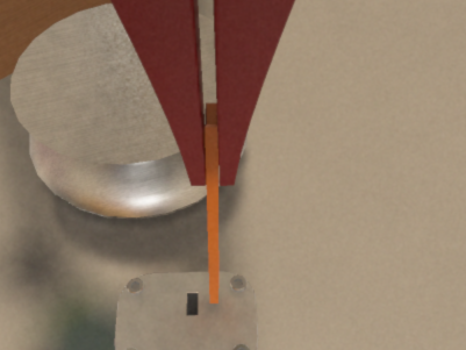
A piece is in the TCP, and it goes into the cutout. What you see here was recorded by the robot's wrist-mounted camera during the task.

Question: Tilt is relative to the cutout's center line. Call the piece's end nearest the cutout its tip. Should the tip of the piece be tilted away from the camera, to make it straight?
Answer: Yes

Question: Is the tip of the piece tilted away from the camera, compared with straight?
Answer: No

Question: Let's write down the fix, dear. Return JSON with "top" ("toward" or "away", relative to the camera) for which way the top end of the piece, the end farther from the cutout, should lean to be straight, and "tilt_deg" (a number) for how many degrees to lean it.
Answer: {"top": "toward", "tilt_deg": 2}

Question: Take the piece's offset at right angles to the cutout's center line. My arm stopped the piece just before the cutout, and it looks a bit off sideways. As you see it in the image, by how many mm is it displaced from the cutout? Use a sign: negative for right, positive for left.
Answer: -7.1 mm

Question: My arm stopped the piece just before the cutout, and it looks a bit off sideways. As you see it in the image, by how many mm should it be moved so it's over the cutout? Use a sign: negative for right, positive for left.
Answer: +7.1 mm

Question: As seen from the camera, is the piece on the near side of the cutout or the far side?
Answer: far

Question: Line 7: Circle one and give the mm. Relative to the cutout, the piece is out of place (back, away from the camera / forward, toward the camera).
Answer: Back, away from the camera, 0.7 mm
